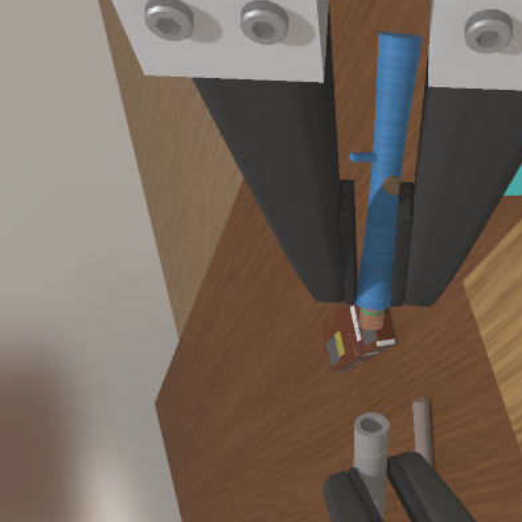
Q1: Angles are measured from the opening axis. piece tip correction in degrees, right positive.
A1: 4

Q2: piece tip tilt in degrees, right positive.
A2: -4

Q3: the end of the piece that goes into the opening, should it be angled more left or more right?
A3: right

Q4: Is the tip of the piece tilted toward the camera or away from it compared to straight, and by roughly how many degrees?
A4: Toward the camera, 11°

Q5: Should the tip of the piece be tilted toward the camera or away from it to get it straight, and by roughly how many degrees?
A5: Away from the camera, 11°

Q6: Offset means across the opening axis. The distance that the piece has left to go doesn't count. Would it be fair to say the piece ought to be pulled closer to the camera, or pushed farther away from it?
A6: pushed

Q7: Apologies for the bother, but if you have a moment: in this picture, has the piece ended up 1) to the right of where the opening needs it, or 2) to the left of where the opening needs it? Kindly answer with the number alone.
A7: 2

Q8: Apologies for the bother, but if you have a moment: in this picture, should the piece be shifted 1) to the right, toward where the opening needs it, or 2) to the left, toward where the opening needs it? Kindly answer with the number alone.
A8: 1

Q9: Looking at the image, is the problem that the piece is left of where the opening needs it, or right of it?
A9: It's left of it.
